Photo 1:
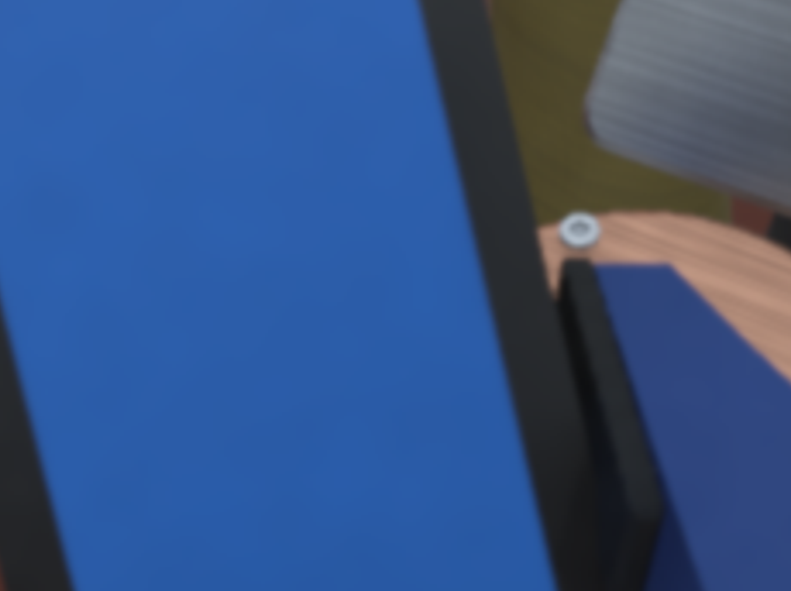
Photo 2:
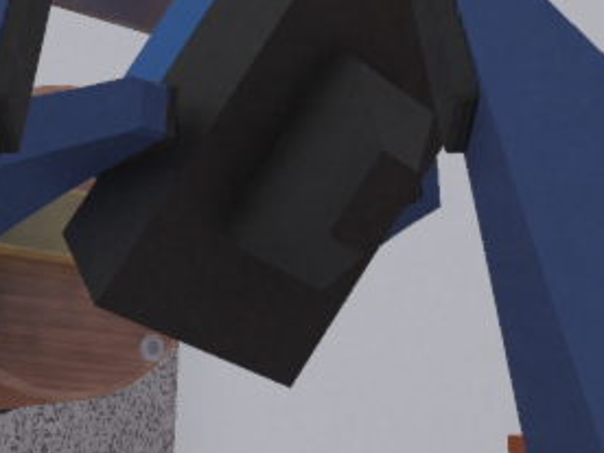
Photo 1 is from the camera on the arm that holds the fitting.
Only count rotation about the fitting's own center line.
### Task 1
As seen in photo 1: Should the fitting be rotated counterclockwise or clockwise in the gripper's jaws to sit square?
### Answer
Clockwise
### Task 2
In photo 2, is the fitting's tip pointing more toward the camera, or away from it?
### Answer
Toward
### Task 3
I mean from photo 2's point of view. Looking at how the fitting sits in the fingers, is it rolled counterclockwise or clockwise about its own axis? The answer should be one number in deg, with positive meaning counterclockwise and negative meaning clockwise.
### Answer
-14
